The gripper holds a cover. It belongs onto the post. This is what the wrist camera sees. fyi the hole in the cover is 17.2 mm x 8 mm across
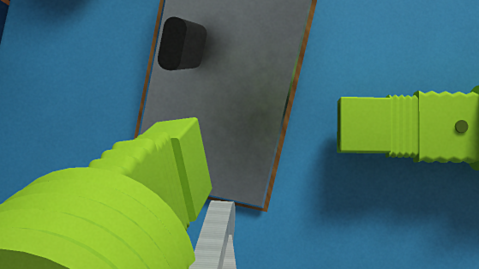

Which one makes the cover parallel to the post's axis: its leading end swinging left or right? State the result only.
left

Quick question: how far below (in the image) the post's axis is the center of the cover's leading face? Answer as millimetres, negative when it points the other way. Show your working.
Leading end at (184, 156), post at (172, 43)
Gap along the axis ≈ 26.3 mm
Pushed straight on, it lands at (204, 140)
Its miss has a component of 96.6 px down in the image
Scale that way ≈ 3.31 px/mm
Offset = 96.6 / 3.31 = 29.2 mm
=> 29.2

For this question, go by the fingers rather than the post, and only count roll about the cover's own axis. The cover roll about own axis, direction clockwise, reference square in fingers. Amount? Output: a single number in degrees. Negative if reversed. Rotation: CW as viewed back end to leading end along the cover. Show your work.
Across its leading end, its midline runs from (176, 119) to (192, 192)
Square in the fingers, that would run from (184, 119) to (184, 193)
So it's rolled about 12° counterclockwise
=> -12

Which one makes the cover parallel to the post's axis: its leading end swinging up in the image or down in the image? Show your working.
Leading end at (184, 156)
50 mm back along its center line: (107, 255)
If it were straight, that would be at (112, 218)
The difference has a component of 37.6 px down in the image
At about 5.96 px/mm, that's 37.6 / 5.96 = 6.3 mm
Its back end leans asin(6.3 / 50) = 7° that way, so its leading end points up in the image
=> down

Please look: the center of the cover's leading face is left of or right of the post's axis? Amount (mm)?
8.2 mm right

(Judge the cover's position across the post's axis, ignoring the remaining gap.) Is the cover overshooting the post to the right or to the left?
right

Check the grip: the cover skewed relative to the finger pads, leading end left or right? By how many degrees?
1 deg right

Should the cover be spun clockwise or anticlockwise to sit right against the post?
clockwise

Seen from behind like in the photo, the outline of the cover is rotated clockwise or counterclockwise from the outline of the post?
counterclockwise

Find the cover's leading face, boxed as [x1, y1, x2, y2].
[154, 116, 212, 195]

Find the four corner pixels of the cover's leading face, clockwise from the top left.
(154, 122), (197, 116), (212, 190), (171, 195)

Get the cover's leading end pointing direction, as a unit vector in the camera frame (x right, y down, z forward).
[-0.03, -0.29, 0.96]

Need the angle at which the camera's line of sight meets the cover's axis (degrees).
23
